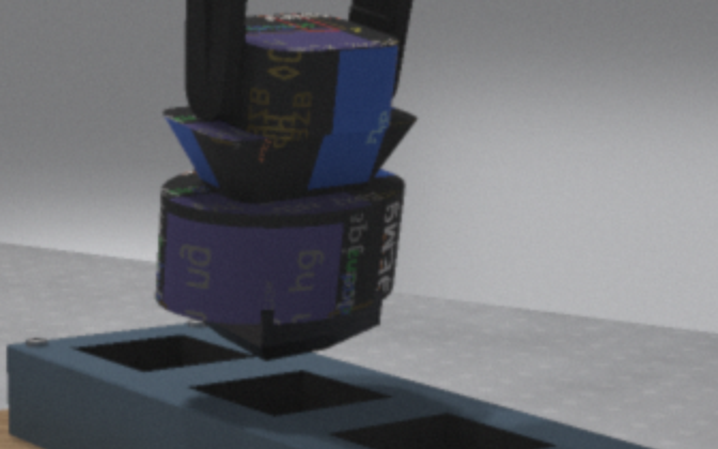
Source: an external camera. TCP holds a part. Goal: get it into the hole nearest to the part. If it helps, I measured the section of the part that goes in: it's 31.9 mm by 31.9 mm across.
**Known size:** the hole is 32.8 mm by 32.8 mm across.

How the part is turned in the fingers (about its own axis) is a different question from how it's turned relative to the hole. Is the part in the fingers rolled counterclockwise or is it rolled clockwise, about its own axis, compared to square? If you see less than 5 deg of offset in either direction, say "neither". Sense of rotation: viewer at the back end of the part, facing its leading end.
neither
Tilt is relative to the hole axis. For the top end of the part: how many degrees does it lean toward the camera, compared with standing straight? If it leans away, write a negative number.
+9°
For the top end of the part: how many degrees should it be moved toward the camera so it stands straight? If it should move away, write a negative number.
-9°
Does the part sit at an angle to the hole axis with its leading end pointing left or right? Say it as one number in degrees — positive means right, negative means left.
-4
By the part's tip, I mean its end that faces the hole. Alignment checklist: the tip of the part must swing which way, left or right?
right
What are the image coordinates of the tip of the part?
(272, 342)
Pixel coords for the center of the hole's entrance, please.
(289, 391)
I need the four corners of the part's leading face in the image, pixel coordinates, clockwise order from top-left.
(220, 336), (279, 325), (325, 349), (265, 361)
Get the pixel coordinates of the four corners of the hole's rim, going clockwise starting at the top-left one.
(185, 386), (302, 369), (394, 397), (274, 416)
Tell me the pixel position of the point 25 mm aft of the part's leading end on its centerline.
(282, 231)
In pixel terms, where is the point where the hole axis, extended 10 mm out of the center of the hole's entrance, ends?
(290, 347)
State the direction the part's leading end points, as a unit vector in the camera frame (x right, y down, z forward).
[-0.10, 0.88, 0.46]
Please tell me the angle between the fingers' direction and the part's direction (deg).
0
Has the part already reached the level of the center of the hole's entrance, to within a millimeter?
No
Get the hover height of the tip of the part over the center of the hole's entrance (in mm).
11.2
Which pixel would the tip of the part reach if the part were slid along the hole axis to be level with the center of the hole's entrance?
(272, 393)
